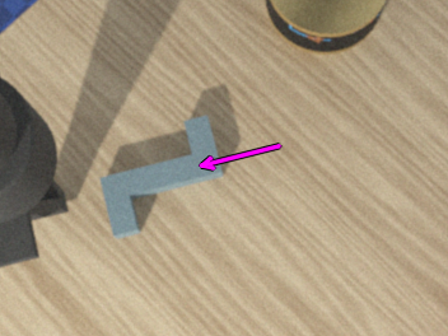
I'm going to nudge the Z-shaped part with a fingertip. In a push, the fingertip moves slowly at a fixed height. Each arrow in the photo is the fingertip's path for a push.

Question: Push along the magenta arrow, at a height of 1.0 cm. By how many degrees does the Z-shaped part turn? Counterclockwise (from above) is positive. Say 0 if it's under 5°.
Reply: 0
